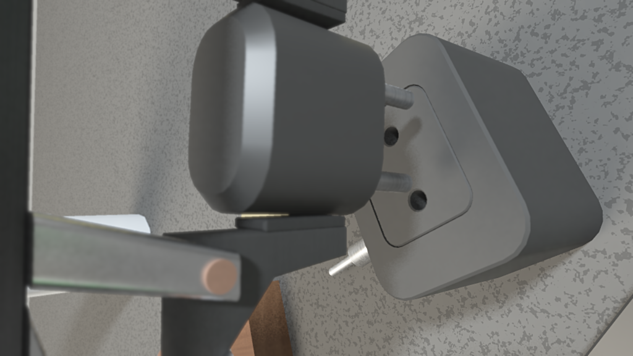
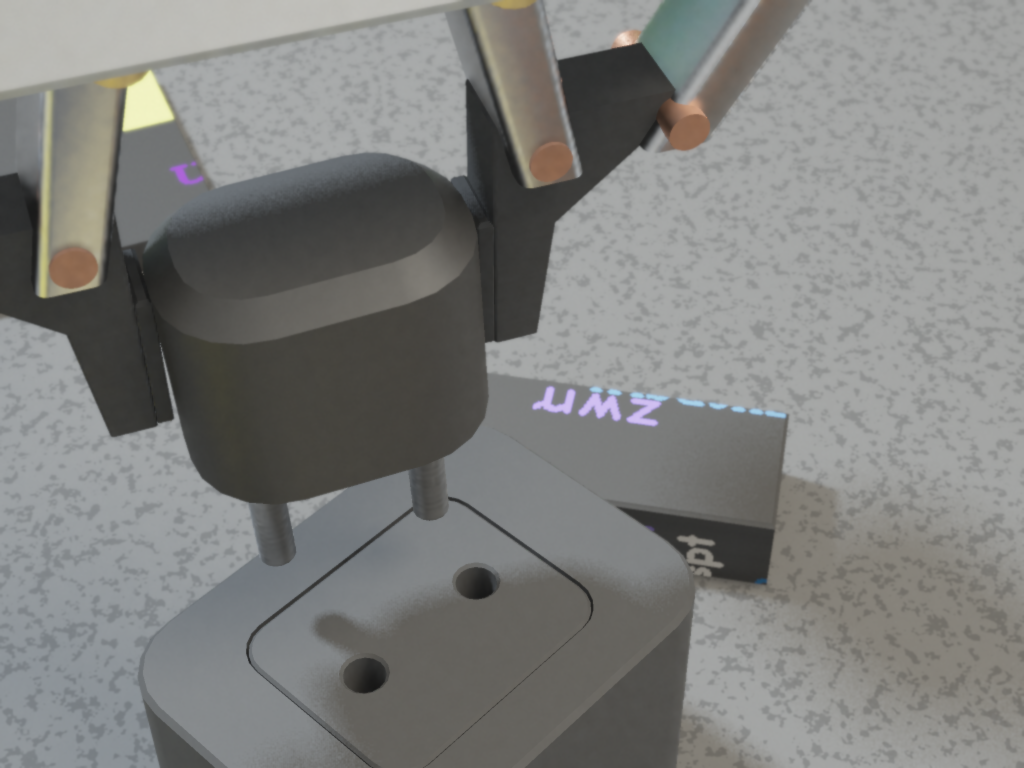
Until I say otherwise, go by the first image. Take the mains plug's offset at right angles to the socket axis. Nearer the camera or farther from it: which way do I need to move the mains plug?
Farther from it.
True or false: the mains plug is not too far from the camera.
True
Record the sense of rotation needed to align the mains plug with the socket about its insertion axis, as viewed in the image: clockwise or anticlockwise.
anticlockwise
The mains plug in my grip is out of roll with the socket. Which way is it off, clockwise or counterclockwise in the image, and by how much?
Clockwise, by 27°.
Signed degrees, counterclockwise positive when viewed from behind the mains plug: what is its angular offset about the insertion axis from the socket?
-27
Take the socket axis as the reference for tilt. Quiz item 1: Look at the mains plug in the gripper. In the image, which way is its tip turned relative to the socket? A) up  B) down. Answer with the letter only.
B
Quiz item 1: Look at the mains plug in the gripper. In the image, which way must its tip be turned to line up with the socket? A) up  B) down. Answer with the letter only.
A
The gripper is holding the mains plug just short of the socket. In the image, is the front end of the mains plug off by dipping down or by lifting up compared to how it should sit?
down
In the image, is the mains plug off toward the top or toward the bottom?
Top
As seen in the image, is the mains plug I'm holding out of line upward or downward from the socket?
upward
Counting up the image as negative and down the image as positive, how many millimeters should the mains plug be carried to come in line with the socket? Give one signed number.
+6 mm
